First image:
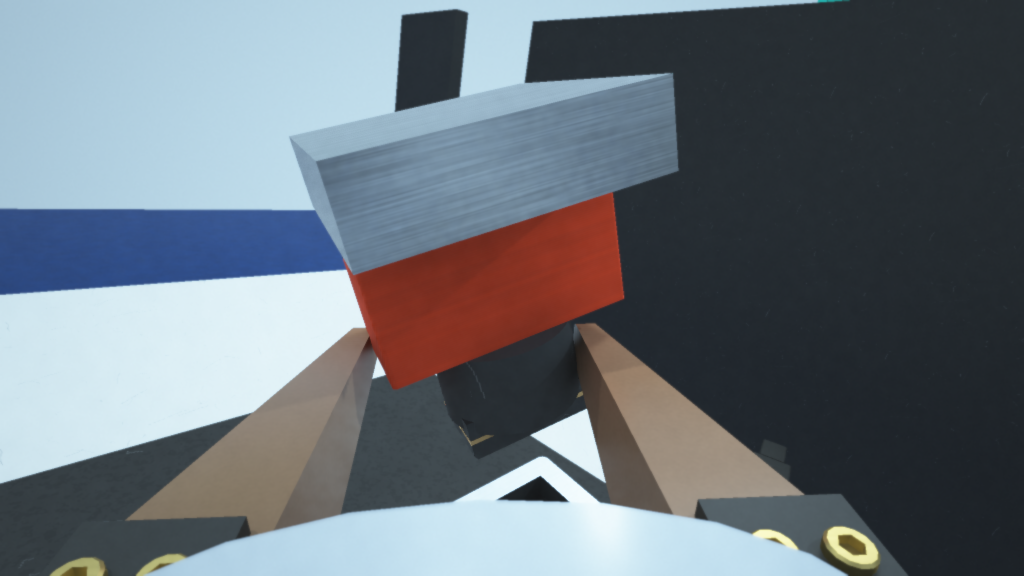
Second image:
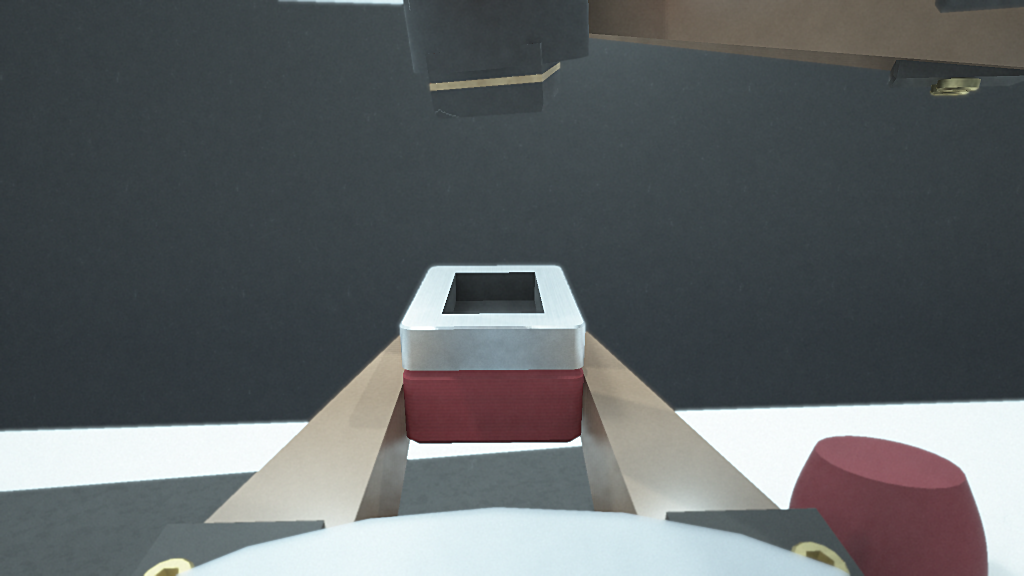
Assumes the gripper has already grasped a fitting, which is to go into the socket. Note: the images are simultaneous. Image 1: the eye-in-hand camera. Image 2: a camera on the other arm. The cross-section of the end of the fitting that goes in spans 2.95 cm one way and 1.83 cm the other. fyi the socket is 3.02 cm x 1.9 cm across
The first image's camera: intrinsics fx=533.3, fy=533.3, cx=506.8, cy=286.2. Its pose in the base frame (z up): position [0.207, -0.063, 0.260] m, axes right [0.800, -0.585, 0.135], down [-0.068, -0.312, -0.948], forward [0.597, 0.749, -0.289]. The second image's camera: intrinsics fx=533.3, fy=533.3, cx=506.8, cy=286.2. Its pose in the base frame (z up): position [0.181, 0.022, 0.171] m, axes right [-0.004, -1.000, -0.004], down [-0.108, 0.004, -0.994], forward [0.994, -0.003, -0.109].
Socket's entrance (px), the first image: (520, 518)
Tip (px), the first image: (517, 414)
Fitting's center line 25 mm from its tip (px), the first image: (498, 324)
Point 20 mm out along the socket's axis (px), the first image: (520, 460)
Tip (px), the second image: (504, 104)
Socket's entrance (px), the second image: (494, 290)
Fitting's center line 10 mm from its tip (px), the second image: (499, 46)
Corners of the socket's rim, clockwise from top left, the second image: (455, 272), (534, 272), (544, 313), (441, 313)
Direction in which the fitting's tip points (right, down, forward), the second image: [0.09, 0.90, 0.42]
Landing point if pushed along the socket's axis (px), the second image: (505, 293)
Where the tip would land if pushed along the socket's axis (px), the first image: (517, 528)
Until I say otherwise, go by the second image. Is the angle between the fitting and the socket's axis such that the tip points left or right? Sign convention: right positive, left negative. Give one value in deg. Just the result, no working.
5.2
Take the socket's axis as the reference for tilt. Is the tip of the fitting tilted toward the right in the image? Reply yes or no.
yes
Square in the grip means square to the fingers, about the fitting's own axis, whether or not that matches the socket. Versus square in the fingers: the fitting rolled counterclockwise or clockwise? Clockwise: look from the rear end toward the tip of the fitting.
Counterclockwise
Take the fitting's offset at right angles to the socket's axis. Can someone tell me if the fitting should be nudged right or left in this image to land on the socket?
It should be nudged left.
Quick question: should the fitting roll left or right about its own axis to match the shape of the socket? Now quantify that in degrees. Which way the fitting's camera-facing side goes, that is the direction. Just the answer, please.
11.4° right
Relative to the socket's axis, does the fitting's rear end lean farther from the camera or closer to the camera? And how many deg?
9.0° closer
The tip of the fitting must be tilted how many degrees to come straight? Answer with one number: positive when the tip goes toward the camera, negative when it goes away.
+9.0°
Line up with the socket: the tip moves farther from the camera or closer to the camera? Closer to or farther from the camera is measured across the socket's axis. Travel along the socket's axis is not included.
Farther
